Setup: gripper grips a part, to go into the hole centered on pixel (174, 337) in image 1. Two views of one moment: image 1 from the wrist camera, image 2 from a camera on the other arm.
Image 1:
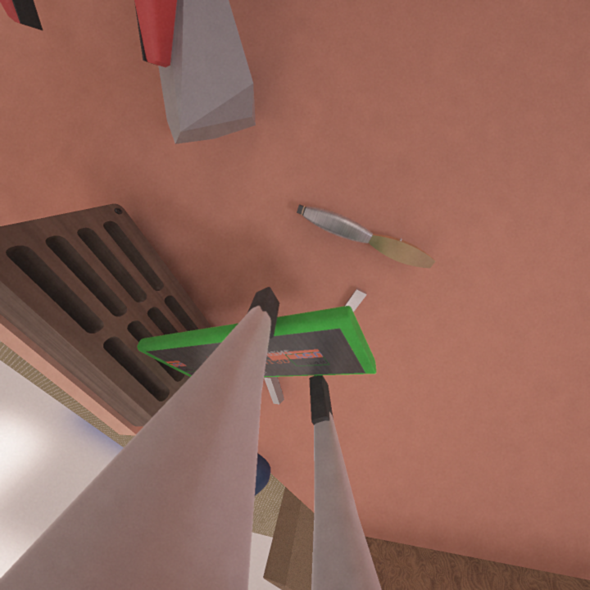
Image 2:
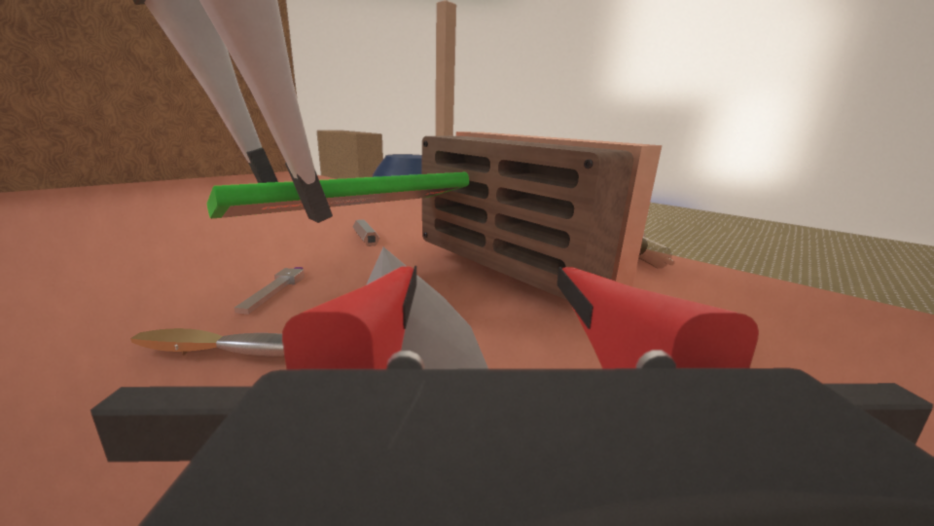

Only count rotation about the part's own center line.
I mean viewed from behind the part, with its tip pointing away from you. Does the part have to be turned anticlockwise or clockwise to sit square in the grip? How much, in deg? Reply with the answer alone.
Clockwise, 19 deg

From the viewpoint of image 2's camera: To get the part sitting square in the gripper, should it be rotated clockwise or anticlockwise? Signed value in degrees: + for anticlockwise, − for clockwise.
-19

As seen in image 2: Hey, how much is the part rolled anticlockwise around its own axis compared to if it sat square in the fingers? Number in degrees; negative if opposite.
19

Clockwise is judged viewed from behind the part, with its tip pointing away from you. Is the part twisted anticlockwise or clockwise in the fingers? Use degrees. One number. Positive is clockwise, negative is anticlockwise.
-19
